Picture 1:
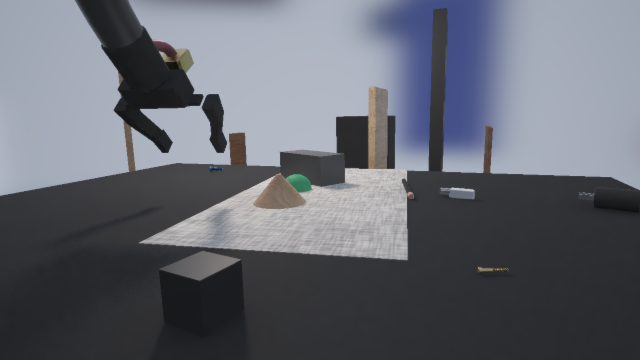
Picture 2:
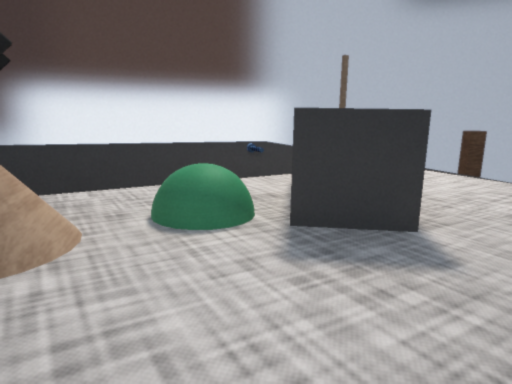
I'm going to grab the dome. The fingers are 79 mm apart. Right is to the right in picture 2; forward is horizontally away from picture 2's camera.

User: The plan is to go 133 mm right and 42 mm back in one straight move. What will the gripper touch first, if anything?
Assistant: Nothing
